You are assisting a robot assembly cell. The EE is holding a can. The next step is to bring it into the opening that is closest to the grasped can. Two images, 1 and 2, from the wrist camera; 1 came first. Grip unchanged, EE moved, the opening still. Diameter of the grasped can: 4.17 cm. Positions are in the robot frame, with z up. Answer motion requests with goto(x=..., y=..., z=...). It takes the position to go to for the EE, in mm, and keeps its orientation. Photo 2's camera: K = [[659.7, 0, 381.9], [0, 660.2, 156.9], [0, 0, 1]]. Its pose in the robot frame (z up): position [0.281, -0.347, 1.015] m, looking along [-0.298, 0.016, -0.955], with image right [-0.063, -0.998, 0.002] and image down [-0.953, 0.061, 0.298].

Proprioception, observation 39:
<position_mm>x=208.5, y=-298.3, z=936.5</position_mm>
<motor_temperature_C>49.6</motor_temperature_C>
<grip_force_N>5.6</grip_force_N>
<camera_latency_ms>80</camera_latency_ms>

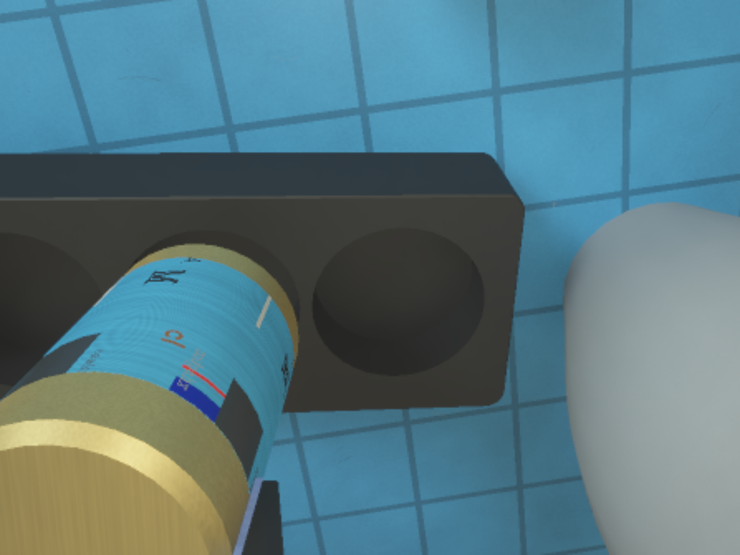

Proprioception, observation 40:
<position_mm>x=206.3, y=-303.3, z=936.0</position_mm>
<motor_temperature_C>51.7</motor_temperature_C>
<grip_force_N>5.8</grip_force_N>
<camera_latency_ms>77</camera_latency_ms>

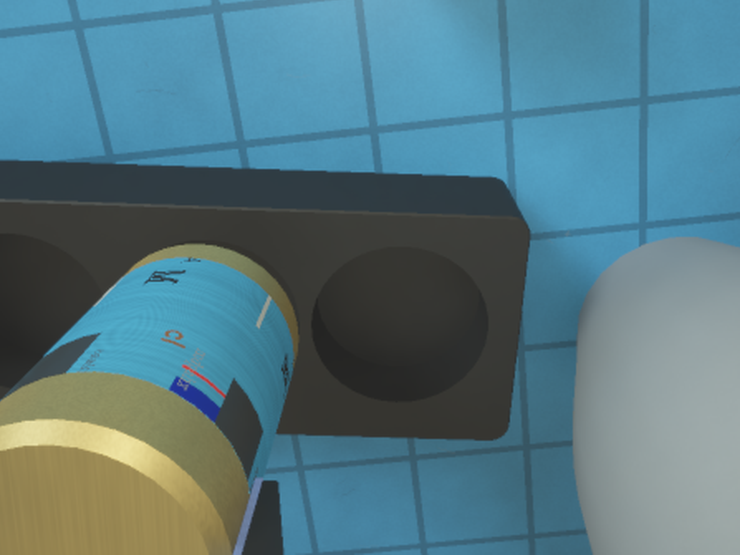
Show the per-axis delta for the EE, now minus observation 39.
x=-2.2, y=-5.0, z=-0.5
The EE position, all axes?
x=206.3, y=-303.3, z=936.0
